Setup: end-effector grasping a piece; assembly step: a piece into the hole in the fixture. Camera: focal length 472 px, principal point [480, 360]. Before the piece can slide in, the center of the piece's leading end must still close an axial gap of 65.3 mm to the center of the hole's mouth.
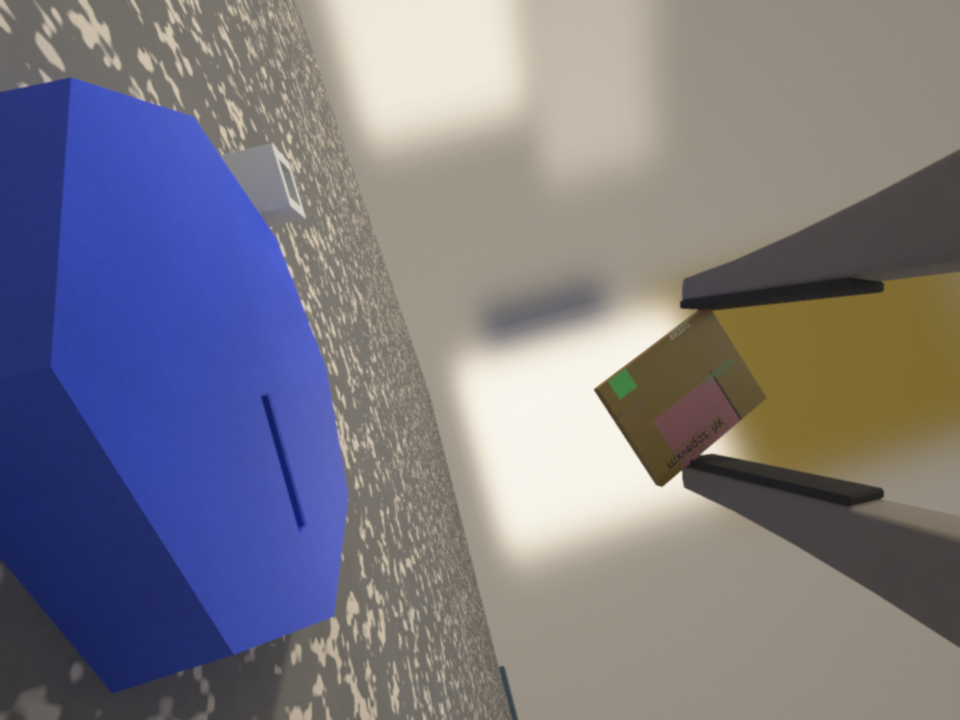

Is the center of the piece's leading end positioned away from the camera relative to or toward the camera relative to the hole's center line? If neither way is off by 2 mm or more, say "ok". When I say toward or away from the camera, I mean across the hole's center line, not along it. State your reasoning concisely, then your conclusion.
Leading end at [627, 438], hole at [284, 461]
Gap along the axis ≈ 65.3 mm
Pushed straight in, it lands at [306, 535]
Its miss has a component of 6.3 px away from the camera
Scale that way ≈ 1.92 px/mm
Offset = 6.3 / 1.92 = 3.3 mm
Final answer: Away
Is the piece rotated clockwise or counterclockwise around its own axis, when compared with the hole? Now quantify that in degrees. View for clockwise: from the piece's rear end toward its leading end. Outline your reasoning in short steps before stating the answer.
Across its leading end, its midline runs from [594, 389] to [658, 487]
Matched to the hole, that would run from [594, 389] to [658, 487]
So it's rolled about 0°
Final answer: 0°
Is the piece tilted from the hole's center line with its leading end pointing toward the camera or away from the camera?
Toward
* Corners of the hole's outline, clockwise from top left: [261, 396], [269, 394], [306, 524], [299, 532]
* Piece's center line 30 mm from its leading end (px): [728, 356]
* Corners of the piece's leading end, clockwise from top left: [592, 389], [597, 389], [661, 487], [655, 486]
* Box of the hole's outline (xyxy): [261, 394, 306, 532]
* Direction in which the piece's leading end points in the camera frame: [-0.80, 0.55, -0.23]
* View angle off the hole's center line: 70°
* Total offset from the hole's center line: 14.7 mm
